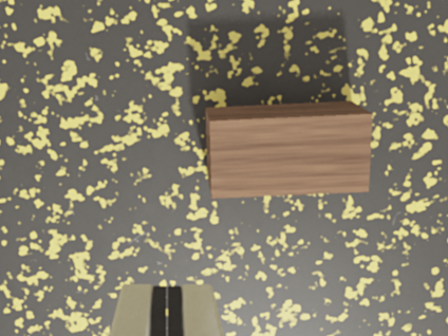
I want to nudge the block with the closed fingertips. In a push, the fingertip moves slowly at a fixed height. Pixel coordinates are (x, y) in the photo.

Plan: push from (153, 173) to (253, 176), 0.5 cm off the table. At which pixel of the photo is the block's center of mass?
(284, 148)

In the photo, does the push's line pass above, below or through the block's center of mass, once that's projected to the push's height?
Below it

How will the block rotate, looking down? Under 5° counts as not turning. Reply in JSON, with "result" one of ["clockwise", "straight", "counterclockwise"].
{"result": "counterclockwise"}
